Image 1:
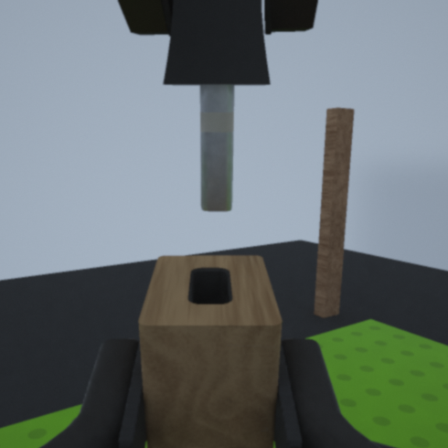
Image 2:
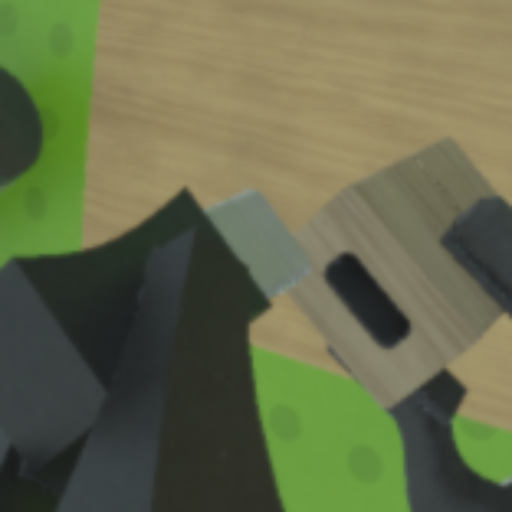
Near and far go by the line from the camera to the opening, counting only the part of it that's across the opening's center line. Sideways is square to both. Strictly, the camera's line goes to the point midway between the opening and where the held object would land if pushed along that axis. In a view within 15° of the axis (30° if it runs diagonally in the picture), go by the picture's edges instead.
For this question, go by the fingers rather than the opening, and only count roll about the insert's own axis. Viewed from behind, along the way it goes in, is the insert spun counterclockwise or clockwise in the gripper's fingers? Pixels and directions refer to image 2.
counterclockwise

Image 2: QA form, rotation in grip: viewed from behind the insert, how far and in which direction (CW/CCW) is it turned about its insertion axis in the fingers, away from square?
8.6° CCW

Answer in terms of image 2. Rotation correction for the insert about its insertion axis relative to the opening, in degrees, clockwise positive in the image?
-2.9

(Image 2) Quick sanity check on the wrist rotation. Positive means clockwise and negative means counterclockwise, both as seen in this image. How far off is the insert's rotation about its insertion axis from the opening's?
2.9°

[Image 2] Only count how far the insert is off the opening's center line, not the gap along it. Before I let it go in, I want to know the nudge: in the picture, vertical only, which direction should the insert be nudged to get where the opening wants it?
Down

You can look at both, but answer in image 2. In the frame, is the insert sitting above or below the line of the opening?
Above

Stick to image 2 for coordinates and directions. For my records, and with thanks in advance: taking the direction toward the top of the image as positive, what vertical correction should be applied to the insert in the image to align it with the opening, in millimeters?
-15 mm

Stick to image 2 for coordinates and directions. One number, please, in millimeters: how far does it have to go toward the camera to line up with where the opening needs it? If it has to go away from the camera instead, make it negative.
+1 mm

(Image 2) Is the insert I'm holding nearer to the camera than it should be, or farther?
It's farther than it should be.

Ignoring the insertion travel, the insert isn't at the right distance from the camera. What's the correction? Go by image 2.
Bring it closer to the camera.
